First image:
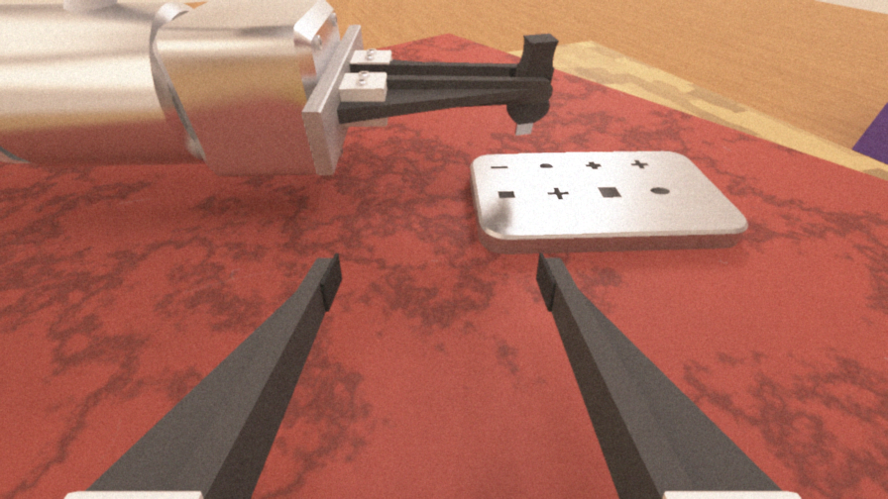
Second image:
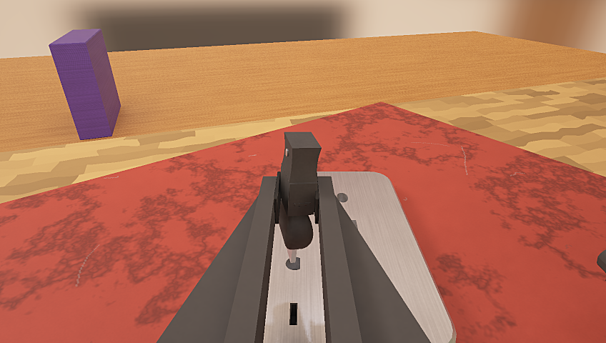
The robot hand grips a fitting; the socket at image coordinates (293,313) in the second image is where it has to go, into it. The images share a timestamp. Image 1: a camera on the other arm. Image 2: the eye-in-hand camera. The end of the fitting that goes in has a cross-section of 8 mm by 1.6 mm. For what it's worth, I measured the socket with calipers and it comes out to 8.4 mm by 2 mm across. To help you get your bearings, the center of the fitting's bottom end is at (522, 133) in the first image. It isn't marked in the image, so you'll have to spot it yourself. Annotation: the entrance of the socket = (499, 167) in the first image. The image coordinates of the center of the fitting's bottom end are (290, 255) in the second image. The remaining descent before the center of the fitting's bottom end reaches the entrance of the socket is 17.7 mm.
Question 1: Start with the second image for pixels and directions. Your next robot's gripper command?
Tilt the fitting's upper end 5 deg left, pivoting on its tip. Turn it 13 deg clockwise, as seen from its upper end. Shift the fitting 0.6 mm right and 9.8 mm to the near side. Then slide it straight in.
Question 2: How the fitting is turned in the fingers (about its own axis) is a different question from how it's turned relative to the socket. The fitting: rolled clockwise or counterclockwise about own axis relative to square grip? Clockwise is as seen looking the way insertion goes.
counterclockwise
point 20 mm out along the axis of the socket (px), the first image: (503, 130)
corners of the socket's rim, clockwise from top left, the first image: (490, 166), (507, 166), (507, 168), (491, 168)
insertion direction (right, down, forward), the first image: [0.00, 0.74, 0.68]
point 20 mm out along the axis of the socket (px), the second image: (292, 270)
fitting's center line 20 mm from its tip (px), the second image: (295, 206)
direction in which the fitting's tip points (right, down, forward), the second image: [-0.09, 0.88, 0.46]
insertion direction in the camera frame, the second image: [0.00, 0.88, 0.48]
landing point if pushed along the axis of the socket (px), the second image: (291, 291)
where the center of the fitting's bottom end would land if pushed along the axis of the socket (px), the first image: (518, 166)
